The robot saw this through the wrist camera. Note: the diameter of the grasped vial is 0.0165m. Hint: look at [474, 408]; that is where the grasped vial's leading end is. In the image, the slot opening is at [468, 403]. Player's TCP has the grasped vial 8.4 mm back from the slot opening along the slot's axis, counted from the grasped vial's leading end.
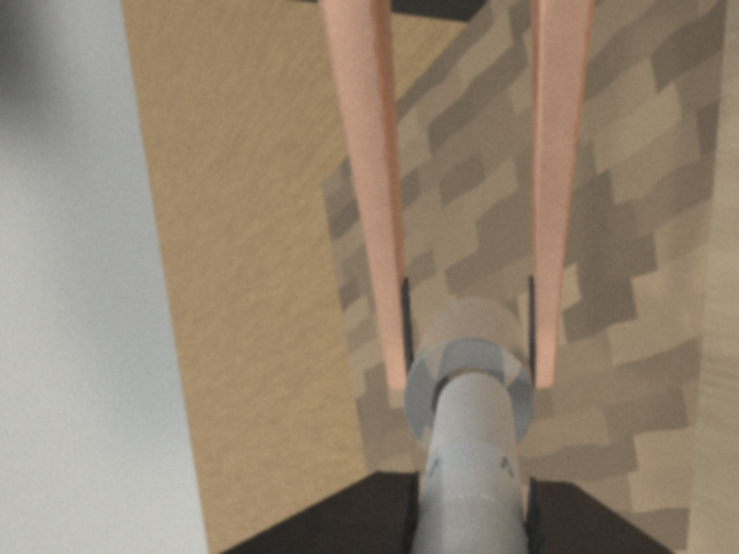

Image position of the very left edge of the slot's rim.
[431, 403]
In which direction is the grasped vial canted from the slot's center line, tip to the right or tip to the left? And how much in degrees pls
left, 1°
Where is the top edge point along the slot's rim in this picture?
[468, 367]
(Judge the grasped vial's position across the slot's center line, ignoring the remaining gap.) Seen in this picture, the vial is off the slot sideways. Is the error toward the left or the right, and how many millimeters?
Toward the right, 1.6 mm
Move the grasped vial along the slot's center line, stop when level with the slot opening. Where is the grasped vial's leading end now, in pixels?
[475, 398]
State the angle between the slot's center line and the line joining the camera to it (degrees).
15°
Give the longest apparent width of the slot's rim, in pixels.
74 px
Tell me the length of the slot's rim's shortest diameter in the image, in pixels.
71 px
